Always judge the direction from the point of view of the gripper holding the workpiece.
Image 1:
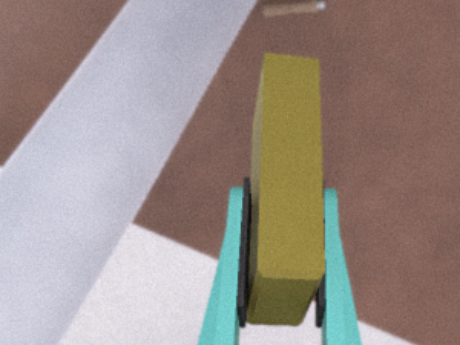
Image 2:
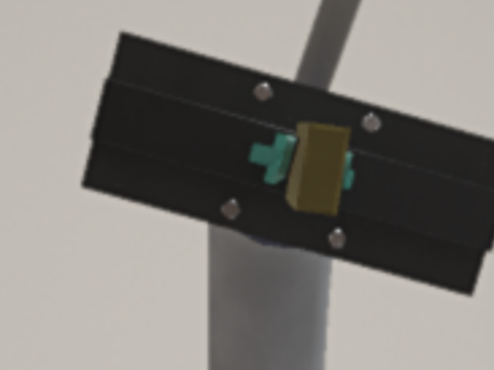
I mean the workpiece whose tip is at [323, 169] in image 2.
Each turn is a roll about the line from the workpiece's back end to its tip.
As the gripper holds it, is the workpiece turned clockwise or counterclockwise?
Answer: Clockwise
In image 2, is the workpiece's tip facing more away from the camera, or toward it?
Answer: Toward
